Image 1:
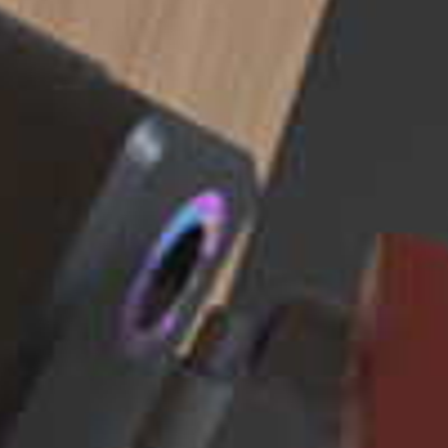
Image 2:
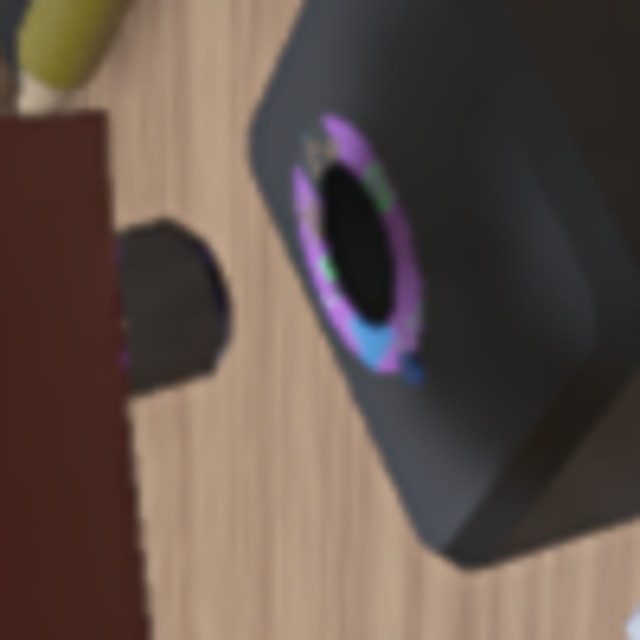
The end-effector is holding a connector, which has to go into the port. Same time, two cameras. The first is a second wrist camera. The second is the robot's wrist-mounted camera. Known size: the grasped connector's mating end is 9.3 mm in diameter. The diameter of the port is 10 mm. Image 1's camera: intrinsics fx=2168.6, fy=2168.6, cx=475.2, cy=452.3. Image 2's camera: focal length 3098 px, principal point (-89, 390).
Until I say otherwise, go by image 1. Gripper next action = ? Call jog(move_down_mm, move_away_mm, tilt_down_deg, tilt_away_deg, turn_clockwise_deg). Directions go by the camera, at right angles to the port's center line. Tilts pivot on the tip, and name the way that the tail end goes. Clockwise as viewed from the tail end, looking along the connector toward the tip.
jog(-0.1, 0.1, 0, 0, 0)
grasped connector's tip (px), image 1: (269, 332)
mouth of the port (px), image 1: (171, 275)
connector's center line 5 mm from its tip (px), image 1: (324, 362)
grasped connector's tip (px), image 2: (209, 290)
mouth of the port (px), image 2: (356, 245)
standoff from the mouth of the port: 9.2 mm
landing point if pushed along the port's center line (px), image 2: (358, 247)
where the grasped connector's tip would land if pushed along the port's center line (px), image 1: (170, 276)
